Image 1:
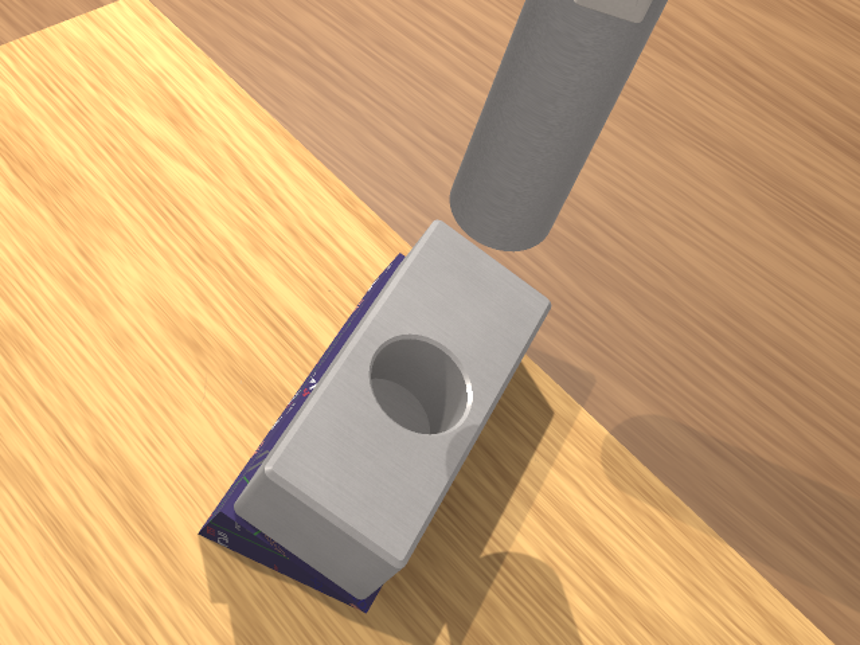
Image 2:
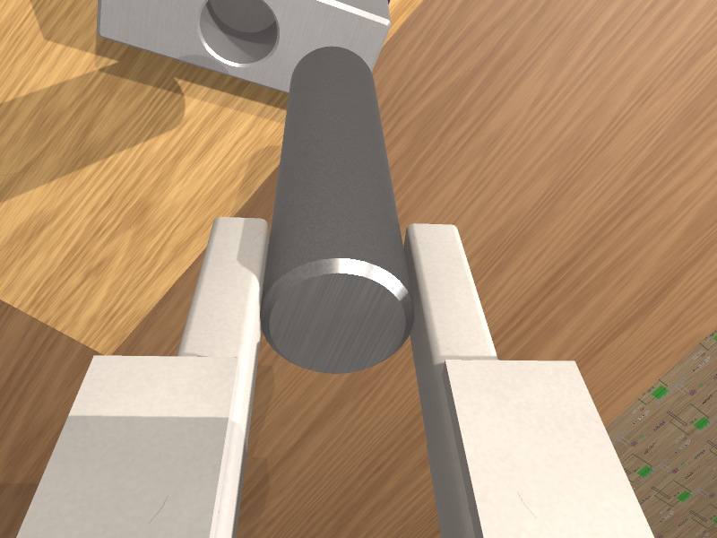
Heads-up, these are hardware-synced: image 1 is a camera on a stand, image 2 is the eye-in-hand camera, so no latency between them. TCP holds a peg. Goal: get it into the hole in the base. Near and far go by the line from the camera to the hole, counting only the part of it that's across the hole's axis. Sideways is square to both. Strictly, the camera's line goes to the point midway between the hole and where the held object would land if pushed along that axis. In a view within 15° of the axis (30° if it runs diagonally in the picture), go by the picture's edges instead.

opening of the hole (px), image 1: (421, 384)
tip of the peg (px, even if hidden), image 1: (499, 211)
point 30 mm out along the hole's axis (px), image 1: (464, 338)
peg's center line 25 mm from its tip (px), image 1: (524, 157)
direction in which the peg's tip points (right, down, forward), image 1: [-0.23, 0.53, 0.82]
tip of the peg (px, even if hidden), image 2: (332, 87)
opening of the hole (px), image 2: (238, 30)
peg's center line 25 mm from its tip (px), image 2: (333, 114)
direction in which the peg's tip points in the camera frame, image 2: [-0.06, -0.60, 0.79]
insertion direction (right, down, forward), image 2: [-0.04, -0.75, 0.66]
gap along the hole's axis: 41.6 mm
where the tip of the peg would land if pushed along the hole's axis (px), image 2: (332, 32)
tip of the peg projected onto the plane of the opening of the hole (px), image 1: (440, 281)
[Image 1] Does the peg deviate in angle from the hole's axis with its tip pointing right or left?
right
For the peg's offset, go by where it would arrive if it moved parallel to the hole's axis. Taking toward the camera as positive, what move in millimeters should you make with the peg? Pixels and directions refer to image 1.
35.2 mm
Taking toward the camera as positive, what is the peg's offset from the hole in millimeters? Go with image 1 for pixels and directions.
-35.2 mm
